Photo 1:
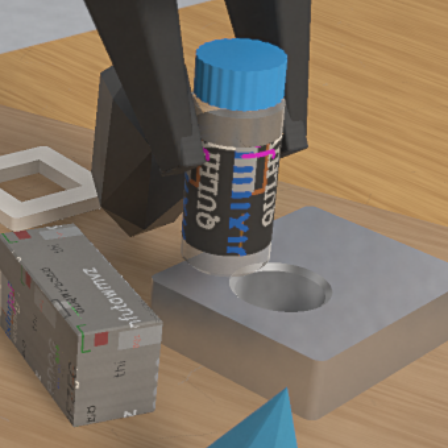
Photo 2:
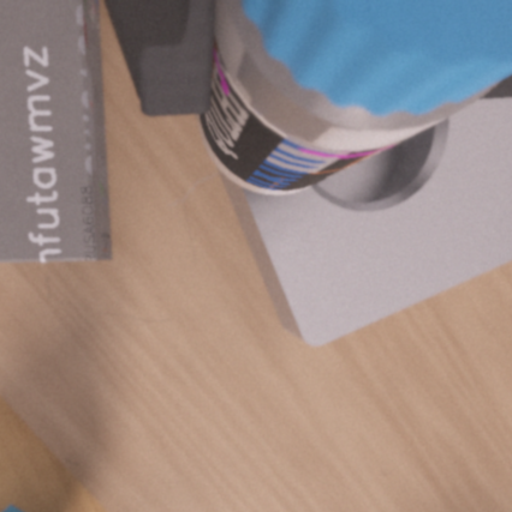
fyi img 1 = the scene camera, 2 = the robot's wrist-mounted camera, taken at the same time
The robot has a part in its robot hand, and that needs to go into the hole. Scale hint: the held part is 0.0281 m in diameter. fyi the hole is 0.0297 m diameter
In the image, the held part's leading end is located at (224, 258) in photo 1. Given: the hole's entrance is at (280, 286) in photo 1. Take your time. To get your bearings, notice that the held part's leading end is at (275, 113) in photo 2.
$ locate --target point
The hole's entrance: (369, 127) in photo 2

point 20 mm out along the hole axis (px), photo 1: (288, 231)
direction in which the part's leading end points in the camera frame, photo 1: [-0.03, 0.85, 0.53]
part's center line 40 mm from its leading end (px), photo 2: (342, 16)
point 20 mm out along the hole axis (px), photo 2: (414, 99)
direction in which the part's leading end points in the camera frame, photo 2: [-0.04, -0.20, 0.98]
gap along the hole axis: 14.2 mm
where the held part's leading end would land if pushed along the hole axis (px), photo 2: (261, 132)
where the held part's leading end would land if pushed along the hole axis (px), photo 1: (220, 297)
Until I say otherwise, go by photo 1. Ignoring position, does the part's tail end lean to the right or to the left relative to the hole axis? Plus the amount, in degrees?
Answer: left, 1°
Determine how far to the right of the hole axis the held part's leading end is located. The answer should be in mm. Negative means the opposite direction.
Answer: -18.8
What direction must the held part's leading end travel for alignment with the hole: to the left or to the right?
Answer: right
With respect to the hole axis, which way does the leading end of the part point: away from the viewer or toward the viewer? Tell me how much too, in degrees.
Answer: away, 1°
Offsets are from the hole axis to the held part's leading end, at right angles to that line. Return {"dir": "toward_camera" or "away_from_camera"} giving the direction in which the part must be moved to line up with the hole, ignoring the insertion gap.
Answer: {"dir": "away_from_camera"}
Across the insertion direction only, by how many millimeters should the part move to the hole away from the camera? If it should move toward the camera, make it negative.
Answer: +12.5 mm
